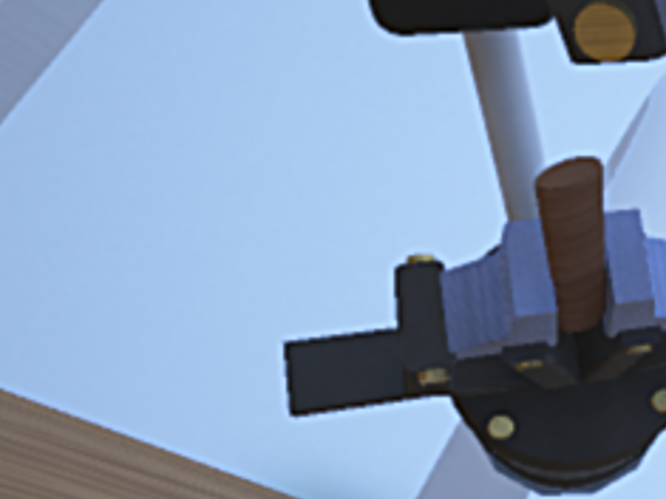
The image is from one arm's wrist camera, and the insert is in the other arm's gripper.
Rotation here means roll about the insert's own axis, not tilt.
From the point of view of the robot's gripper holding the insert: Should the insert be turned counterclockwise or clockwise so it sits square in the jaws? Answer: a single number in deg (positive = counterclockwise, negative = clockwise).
17.1

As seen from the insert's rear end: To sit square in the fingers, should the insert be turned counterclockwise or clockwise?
counterclockwise
